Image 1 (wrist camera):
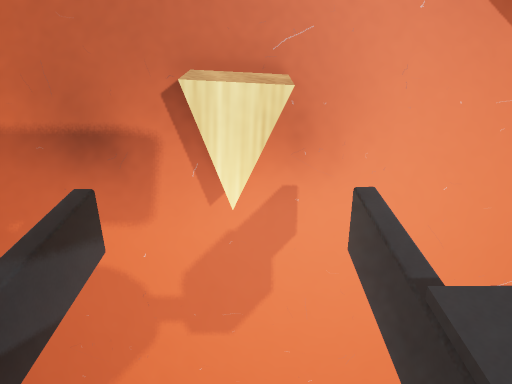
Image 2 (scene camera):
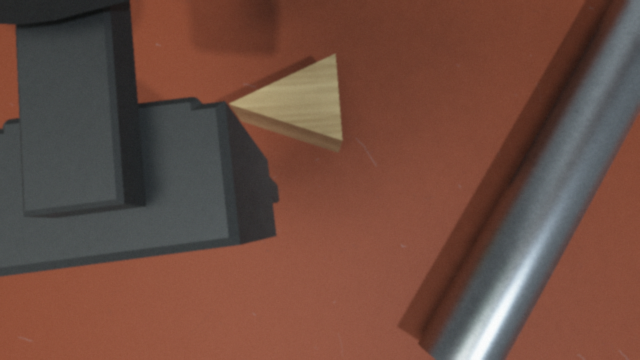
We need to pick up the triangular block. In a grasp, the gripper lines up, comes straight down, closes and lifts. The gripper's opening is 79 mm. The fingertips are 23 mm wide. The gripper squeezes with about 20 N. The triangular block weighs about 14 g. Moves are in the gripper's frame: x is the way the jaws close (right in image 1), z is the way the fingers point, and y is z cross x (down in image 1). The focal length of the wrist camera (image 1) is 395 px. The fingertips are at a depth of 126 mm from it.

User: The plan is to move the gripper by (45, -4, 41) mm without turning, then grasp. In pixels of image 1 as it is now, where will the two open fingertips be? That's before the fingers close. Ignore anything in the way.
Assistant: (245, 163) and (439, 162)

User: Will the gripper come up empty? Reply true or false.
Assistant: true
